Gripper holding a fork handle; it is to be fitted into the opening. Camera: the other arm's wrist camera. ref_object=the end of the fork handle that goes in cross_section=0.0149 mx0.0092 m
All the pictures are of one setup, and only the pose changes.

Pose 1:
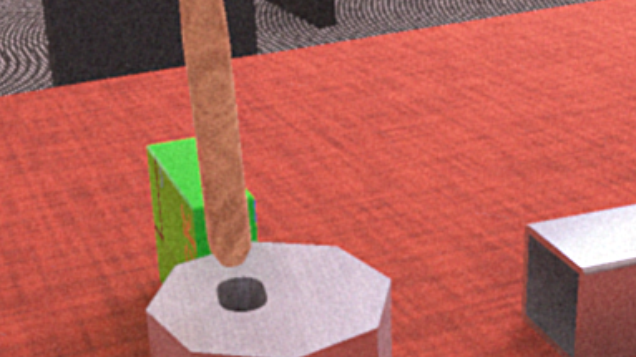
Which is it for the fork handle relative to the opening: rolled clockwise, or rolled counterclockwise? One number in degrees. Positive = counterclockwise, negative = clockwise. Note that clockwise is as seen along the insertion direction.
0
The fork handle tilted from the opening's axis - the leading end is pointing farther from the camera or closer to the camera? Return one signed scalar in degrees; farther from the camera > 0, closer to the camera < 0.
0
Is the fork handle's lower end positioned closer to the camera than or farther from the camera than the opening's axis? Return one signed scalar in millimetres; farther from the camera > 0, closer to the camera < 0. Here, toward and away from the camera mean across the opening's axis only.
-1.6
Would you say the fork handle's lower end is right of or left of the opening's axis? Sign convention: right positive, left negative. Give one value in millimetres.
-1.7
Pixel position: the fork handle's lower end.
[231, 258]
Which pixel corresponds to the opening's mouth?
[241, 293]
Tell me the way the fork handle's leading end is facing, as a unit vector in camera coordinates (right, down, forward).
[0.09, 0.92, 0.37]

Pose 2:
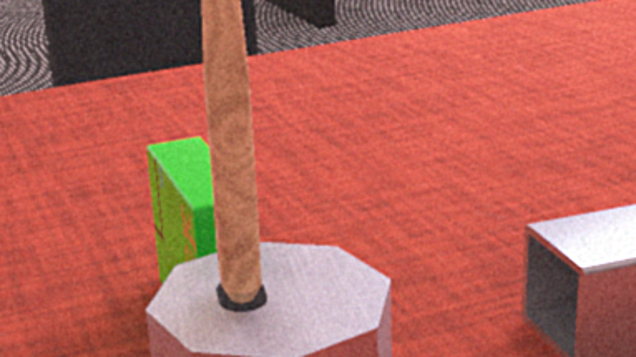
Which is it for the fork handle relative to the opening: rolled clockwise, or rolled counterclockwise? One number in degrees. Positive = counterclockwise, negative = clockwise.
0
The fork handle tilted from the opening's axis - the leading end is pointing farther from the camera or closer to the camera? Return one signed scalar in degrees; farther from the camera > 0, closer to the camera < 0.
0
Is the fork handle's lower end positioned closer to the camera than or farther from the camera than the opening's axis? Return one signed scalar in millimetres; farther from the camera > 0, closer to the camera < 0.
0.0
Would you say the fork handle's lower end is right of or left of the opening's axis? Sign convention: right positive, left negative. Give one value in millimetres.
0.0
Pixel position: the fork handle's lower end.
[241, 293]
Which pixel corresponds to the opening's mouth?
[241, 293]
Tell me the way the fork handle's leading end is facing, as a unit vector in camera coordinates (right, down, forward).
[0.05, 0.93, 0.37]

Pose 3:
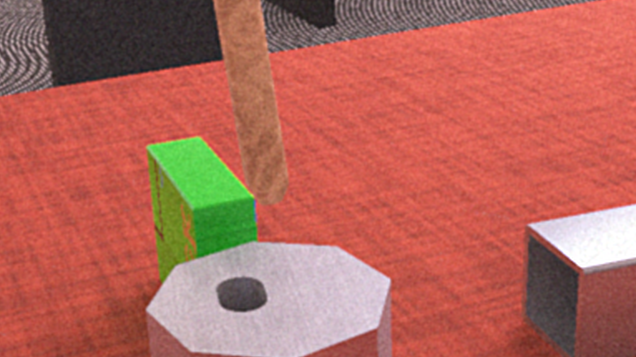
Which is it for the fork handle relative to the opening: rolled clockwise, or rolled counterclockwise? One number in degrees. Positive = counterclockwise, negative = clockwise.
2
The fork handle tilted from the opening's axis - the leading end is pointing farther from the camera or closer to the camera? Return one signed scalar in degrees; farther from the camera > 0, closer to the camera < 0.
-4
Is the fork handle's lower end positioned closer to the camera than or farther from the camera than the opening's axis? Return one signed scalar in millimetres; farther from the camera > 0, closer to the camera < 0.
5.6
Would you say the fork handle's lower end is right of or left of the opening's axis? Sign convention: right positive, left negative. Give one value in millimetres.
7.8
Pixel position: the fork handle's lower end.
[269, 198]
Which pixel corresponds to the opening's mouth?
[241, 293]
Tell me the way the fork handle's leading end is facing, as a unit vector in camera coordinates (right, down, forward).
[0.16, 0.94, 0.30]

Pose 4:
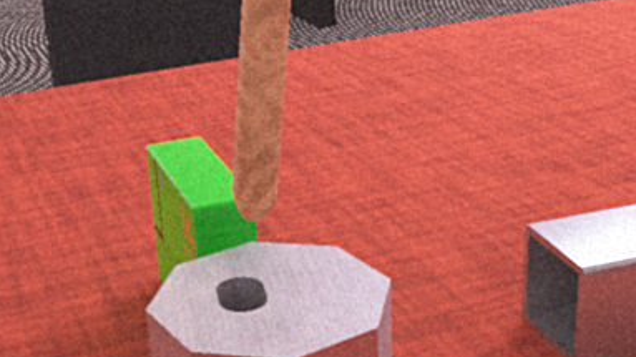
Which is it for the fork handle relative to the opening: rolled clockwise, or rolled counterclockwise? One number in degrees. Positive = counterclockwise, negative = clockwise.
0
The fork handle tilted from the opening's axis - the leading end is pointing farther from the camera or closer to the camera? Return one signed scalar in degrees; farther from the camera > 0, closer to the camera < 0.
-1
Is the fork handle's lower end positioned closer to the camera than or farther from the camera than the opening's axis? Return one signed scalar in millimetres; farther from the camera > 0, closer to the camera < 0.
0.6
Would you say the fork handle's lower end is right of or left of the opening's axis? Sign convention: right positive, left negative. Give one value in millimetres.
3.7
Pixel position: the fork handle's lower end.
[252, 212]
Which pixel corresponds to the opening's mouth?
[241, 293]
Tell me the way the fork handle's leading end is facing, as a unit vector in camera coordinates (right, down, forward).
[-0.06, 0.94, 0.34]

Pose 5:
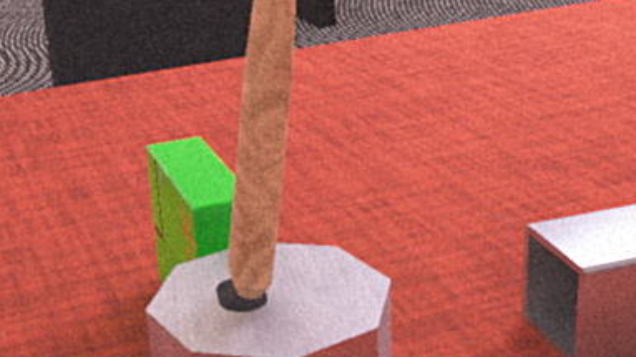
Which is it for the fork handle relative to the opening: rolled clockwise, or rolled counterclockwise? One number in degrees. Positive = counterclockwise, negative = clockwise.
3
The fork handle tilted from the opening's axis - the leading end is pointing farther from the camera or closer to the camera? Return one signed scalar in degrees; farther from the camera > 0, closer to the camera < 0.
-1
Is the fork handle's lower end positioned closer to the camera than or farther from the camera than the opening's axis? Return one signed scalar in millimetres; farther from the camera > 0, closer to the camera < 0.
0.3
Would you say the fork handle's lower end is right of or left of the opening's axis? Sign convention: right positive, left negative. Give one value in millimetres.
1.6
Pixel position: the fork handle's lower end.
[248, 289]
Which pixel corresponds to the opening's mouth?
[241, 293]
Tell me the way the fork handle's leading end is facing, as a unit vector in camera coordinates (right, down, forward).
[-0.09, 0.93, 0.35]

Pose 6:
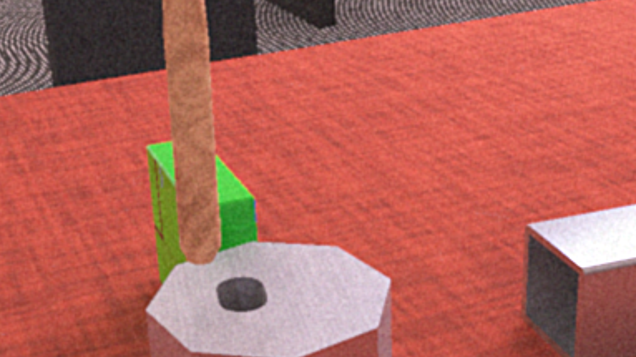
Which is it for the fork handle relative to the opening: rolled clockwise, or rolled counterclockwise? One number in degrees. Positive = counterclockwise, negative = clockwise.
-4
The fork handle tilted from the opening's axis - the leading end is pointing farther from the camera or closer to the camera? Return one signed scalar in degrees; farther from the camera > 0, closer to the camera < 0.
-4
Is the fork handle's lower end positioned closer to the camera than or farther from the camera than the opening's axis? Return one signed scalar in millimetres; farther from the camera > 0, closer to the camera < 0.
-0.9
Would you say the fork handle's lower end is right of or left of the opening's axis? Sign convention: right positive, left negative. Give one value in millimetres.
-8.5
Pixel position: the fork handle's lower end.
[201, 257]
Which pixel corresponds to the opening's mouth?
[241, 293]
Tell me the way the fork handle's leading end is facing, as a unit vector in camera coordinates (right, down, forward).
[0.05, 0.95, 0.30]

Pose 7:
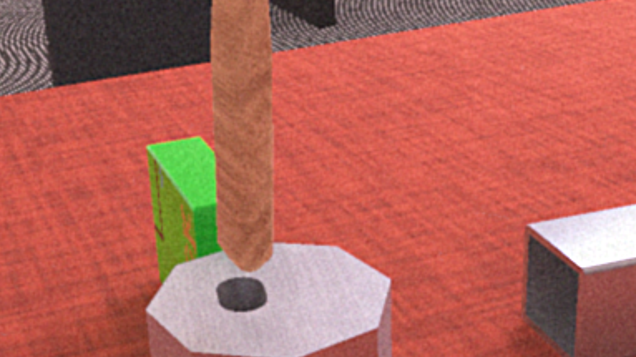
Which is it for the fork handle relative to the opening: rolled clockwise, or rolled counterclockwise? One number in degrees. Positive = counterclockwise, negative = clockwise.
23
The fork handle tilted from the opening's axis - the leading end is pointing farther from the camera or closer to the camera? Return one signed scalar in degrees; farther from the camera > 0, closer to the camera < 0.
11
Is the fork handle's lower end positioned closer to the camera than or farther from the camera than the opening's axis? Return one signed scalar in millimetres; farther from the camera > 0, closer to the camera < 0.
-4.7
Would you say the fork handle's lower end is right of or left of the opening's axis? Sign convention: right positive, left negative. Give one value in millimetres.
1.4
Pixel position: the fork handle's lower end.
[245, 260]
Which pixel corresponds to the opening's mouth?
[241, 293]
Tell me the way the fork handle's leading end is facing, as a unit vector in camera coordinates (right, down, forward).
[0.01, 0.84, 0.54]

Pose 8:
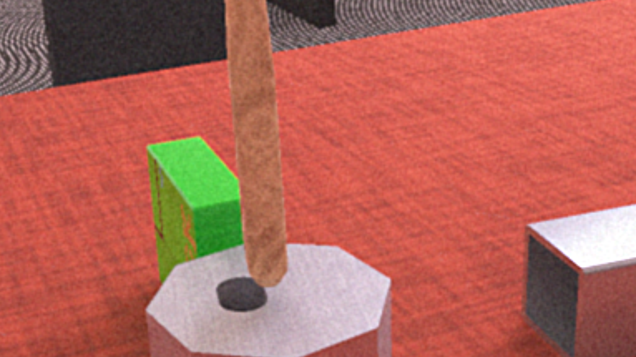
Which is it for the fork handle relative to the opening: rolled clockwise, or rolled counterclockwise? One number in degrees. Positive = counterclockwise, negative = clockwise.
-2
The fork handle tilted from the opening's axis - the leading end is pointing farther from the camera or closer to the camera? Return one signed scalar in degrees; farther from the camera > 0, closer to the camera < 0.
6
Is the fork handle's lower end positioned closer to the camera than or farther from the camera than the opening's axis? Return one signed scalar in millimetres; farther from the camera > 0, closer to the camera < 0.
0.8
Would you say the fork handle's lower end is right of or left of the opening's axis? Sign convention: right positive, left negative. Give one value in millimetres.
6.3
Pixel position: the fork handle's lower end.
[267, 276]
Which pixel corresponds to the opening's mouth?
[241, 293]
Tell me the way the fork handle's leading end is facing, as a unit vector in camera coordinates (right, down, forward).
[0.07, 0.88, 0.47]
